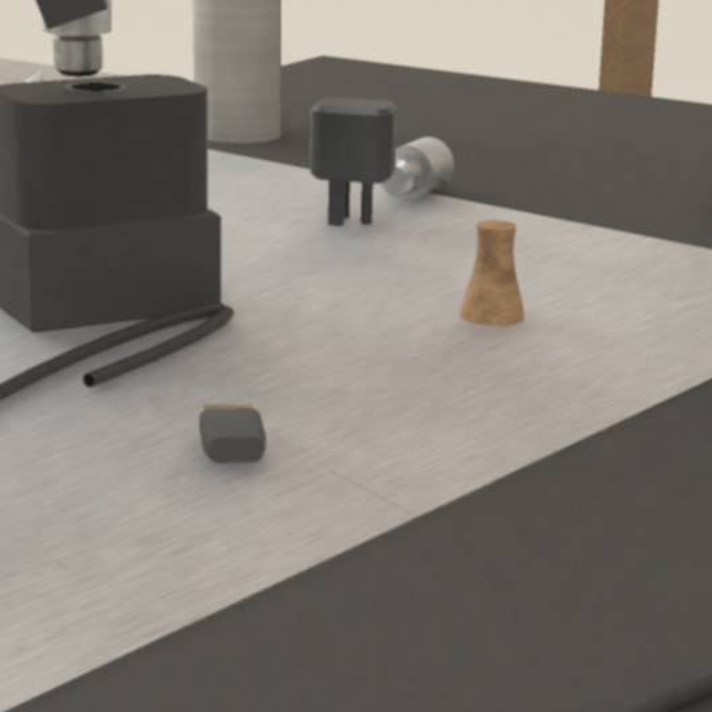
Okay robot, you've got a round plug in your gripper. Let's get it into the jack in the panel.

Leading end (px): [78, 74]
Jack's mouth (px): [96, 86]
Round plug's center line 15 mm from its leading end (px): [77, 27]
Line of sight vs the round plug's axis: 80.1 degrees
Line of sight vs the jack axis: 79.7 degrees
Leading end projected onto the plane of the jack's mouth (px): [79, 86]
